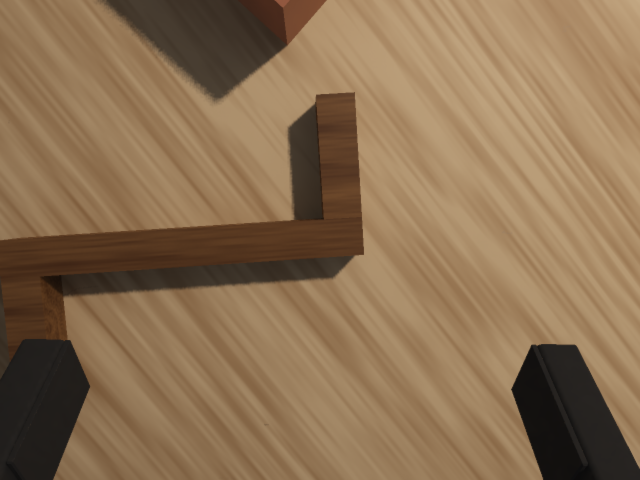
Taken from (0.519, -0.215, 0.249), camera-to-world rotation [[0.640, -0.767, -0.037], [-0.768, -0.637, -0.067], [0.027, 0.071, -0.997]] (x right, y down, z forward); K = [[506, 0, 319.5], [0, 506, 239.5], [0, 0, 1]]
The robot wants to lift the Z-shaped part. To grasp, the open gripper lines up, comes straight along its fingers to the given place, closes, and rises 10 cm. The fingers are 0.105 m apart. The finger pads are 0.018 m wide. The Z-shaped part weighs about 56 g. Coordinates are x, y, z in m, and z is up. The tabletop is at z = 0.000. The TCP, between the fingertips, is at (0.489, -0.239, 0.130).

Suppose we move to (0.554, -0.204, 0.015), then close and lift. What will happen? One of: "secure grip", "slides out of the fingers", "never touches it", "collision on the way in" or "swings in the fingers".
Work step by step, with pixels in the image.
Open fingertips: (220, 126) and (450, 131)
Their height above the table: 0.015 m
Way in: clear.
The fingers overlap it by 0.011 m from their tips.
Width at the pads: 0.018 m
Once gripped, the pads press on it head-on.
Weight: about 56 g
Center of mass: (187, 246)
The pads can hold that.
Answer: secure grip

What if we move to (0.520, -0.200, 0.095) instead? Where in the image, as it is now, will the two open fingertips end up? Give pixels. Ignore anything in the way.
(93, 165) and (442, 172)

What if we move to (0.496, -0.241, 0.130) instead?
(106, 346) and (545, 350)

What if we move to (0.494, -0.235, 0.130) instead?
(82, 335) and (523, 340)

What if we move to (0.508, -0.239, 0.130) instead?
(130, 303) and (571, 308)

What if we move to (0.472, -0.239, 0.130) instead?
(35, 419) and (473, 421)

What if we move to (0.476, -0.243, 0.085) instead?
(125, 356) and (444, 359)

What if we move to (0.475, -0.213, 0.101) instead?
(24, 310) and (382, 314)
